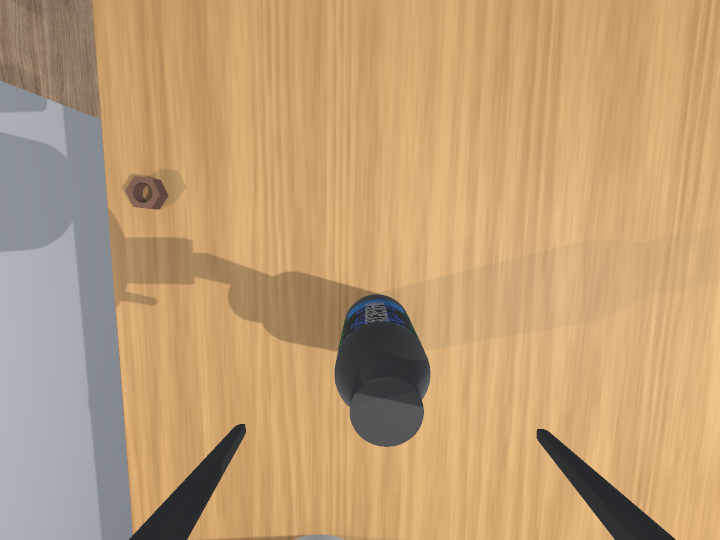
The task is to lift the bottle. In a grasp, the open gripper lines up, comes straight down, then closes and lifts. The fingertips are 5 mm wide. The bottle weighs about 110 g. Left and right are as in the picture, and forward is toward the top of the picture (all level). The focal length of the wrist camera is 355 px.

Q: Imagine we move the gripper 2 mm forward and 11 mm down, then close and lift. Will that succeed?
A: Yes

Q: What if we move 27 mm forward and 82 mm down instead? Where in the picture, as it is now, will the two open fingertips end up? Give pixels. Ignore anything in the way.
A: [290, 305] and [471, 307]

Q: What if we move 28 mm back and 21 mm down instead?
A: [264, 460] and [509, 465]

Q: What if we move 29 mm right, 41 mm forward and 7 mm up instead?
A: [322, 324] and [646, 328]

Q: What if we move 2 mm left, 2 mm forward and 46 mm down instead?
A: [273, 370] and [487, 373]
